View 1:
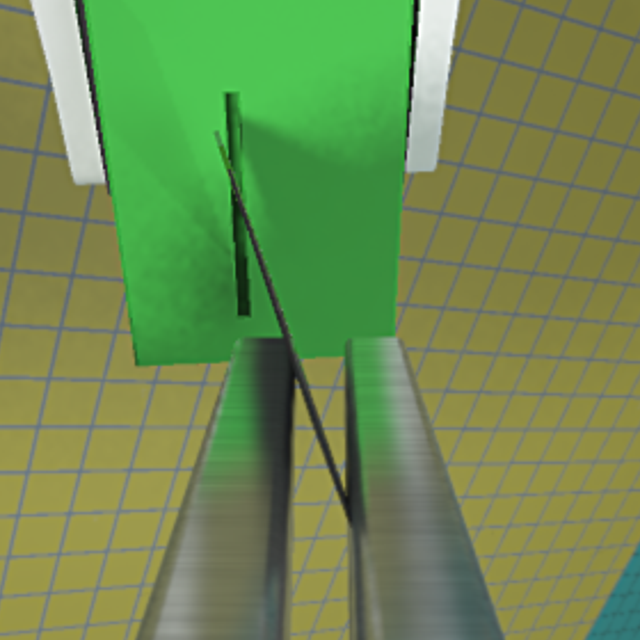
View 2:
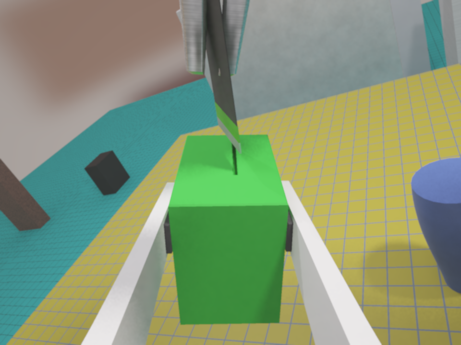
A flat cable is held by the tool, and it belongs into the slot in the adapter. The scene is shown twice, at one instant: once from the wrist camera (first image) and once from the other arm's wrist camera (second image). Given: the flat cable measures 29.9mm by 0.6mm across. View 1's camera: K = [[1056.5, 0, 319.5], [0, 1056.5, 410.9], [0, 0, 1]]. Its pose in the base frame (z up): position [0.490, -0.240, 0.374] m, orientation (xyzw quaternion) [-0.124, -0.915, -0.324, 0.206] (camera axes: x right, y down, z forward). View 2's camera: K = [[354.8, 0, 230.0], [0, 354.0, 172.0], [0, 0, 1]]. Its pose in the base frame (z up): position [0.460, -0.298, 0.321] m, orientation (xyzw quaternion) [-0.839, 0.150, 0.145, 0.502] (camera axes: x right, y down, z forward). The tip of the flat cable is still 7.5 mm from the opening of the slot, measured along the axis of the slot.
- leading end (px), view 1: (256, 244)
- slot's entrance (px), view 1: (237, 213)
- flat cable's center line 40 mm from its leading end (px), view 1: (329, 457)
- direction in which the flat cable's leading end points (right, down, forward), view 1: [-0.21, -0.60, 0.78]
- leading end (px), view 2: (228, 137)
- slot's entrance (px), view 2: (234, 156)
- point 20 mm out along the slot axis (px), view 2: (234, 105)
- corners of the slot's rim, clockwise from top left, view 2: (232, 141), (235, 141), (237, 174), (233, 174)
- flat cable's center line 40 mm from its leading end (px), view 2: (211, 23)
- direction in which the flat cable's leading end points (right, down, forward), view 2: [0.14, 0.86, 0.49]
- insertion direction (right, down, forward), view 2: [0.01, 0.89, 0.45]
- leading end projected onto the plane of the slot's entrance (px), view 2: (229, 156)
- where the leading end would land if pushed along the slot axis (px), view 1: (254, 212)
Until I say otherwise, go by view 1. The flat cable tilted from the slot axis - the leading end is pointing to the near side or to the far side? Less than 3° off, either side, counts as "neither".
neither
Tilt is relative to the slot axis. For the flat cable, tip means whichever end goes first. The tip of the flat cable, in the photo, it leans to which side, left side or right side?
left
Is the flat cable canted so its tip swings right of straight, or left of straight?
Left
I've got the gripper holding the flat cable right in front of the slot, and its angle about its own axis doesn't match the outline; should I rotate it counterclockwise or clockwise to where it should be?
Rotate it 15° clockwise.
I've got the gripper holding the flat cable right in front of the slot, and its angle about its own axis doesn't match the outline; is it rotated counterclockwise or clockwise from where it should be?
It's rotated 15° counterclockwise from where it should be.
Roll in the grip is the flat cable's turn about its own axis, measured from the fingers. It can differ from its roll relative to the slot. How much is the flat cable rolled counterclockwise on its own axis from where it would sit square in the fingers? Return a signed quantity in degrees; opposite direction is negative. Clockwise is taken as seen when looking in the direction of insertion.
16
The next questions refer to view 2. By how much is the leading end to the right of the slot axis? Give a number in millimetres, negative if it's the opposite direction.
-2
